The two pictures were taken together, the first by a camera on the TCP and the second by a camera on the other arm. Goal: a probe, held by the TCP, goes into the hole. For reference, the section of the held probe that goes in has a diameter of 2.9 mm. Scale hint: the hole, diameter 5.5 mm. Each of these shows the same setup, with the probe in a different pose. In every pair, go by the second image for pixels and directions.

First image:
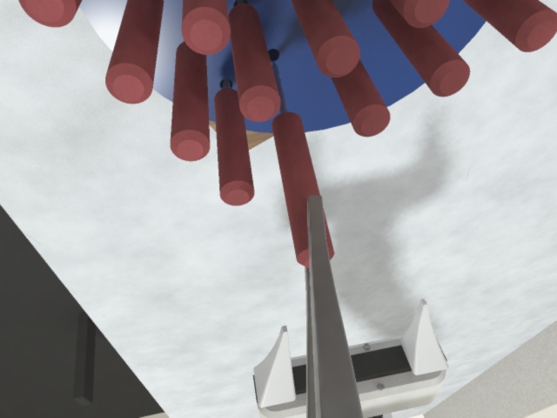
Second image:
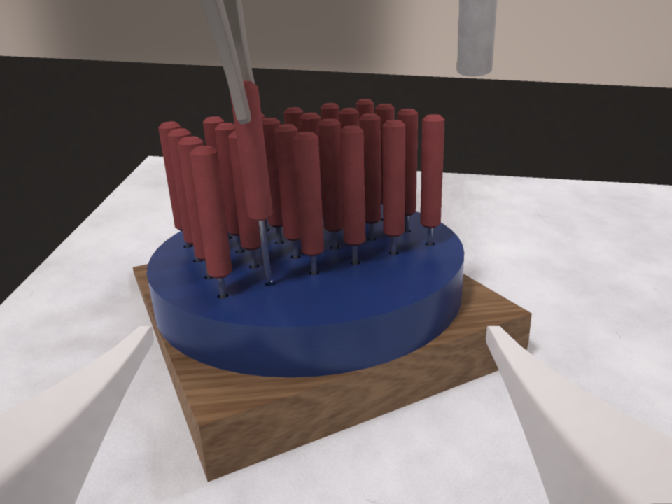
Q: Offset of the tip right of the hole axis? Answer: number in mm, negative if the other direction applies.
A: 0

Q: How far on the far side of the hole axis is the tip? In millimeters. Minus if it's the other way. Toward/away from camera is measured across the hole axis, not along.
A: -2

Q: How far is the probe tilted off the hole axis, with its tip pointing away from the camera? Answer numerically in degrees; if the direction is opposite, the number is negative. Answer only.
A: 8
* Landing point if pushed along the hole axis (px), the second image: (269, 285)

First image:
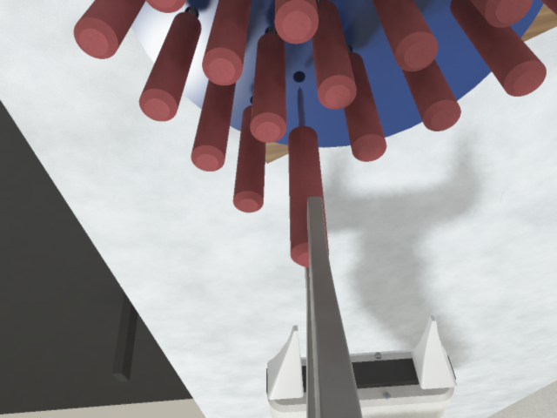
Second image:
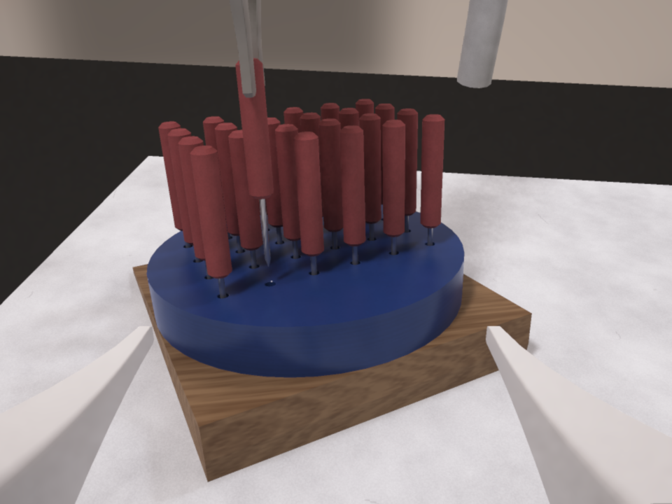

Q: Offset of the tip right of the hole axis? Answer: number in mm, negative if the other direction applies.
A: 0

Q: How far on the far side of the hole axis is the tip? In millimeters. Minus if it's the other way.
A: 0

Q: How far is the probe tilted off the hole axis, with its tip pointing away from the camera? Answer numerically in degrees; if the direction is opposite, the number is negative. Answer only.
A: 0
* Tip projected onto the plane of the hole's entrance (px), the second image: (270, 283)

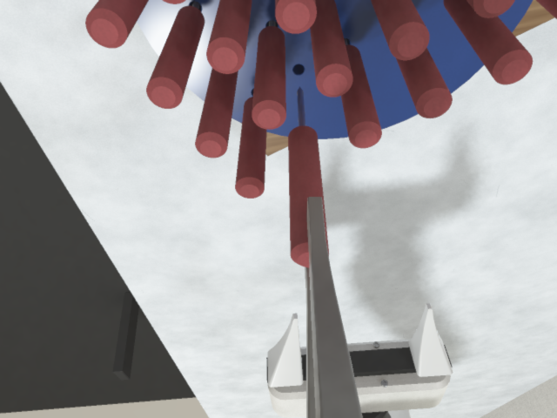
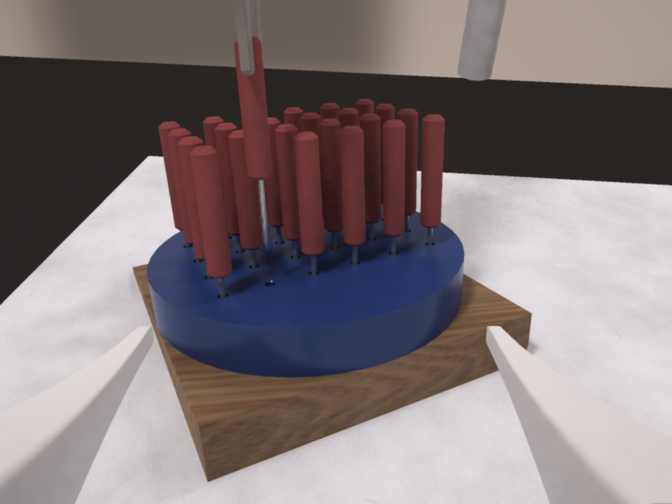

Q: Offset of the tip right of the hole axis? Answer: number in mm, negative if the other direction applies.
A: 0

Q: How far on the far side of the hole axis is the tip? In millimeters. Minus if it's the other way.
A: 1

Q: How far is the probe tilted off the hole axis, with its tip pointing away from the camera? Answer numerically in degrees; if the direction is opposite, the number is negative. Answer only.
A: 0
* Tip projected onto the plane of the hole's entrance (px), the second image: (270, 282)

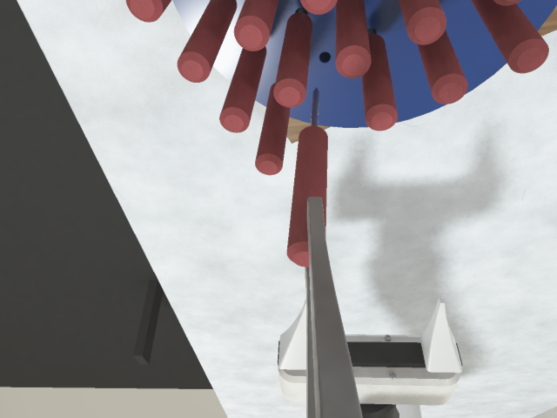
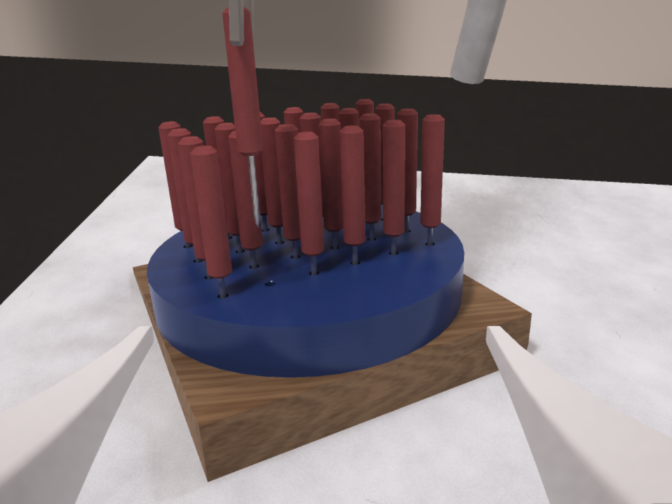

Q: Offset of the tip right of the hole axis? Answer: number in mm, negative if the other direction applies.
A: -3

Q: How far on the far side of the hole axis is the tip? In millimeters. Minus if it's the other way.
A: 1

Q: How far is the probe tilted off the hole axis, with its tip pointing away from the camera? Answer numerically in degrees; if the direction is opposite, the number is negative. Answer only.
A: 0
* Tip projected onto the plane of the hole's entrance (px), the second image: (263, 283)

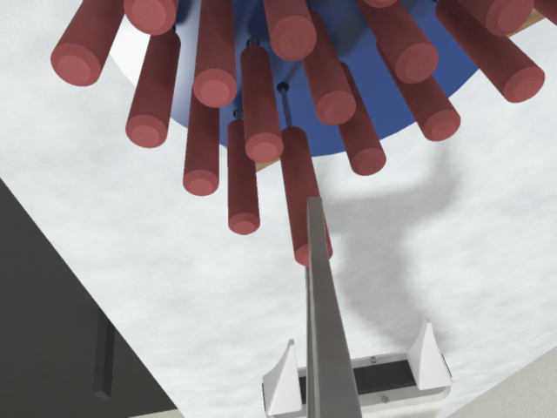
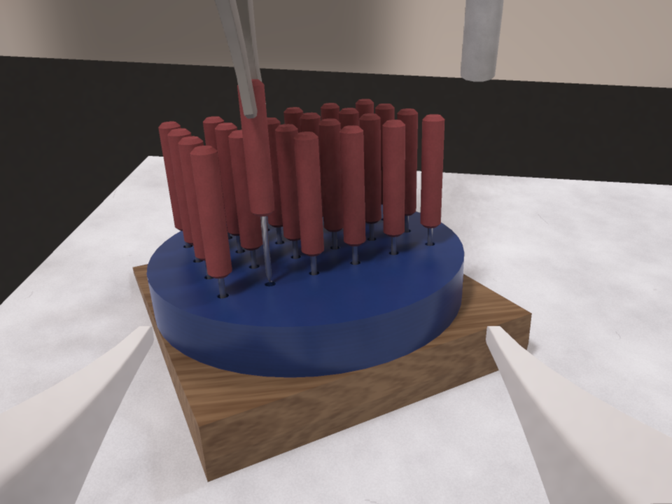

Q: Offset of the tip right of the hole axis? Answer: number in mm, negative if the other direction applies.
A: 0

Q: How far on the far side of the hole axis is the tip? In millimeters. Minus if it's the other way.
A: 0

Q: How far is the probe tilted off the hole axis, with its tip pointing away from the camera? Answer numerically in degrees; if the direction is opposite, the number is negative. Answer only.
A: 0
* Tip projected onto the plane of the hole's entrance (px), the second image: (269, 283)

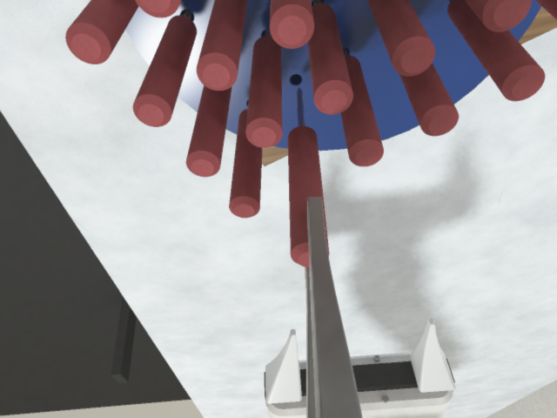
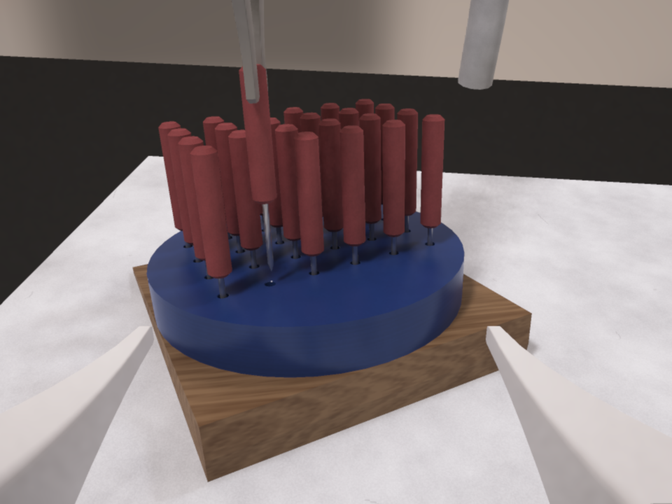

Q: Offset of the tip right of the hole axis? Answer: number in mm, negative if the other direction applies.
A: 1

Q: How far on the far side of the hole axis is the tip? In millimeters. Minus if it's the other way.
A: 0

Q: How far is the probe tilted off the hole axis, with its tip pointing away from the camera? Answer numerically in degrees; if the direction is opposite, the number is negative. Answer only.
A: 0
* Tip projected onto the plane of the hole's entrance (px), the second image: (272, 283)
